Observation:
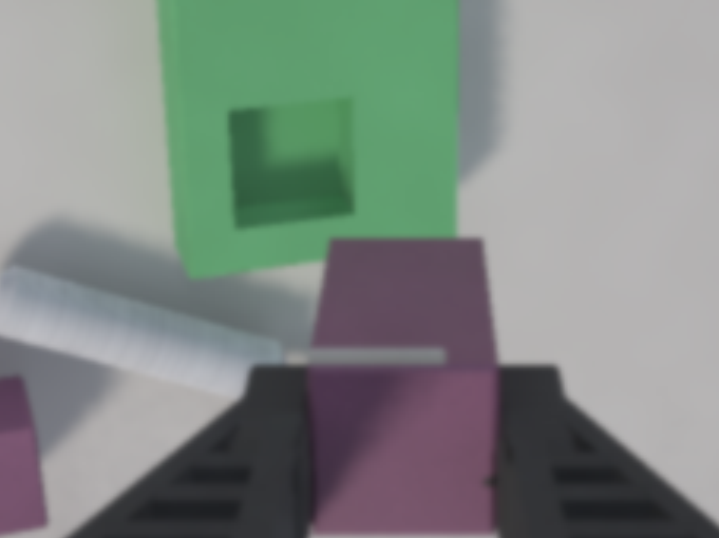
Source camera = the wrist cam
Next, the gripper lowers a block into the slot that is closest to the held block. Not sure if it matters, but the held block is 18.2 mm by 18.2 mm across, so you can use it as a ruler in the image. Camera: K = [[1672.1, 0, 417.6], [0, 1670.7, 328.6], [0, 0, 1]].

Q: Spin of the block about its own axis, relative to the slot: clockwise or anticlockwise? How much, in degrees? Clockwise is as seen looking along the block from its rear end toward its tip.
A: clockwise, 1°
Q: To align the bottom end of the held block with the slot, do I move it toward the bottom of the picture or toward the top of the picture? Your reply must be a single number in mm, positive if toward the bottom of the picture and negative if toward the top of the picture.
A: 3.4
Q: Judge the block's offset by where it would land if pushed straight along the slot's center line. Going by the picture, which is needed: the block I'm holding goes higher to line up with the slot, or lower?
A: lower
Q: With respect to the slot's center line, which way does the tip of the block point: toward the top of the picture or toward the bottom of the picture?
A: down
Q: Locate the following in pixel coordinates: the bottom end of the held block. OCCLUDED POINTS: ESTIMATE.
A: (406, 308)
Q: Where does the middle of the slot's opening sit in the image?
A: (293, 163)
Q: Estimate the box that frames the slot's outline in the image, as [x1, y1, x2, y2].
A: [227, 96, 355, 230]
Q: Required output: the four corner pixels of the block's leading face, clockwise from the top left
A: (335, 241), (477, 241), (476, 374), (337, 374)
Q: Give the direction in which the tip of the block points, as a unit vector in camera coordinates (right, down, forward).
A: [0.00, -0.34, 0.94]
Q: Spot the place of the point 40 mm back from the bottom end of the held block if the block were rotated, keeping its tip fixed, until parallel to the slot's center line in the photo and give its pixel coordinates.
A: (526, 473)
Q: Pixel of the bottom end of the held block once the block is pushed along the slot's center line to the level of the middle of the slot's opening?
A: (286, 143)
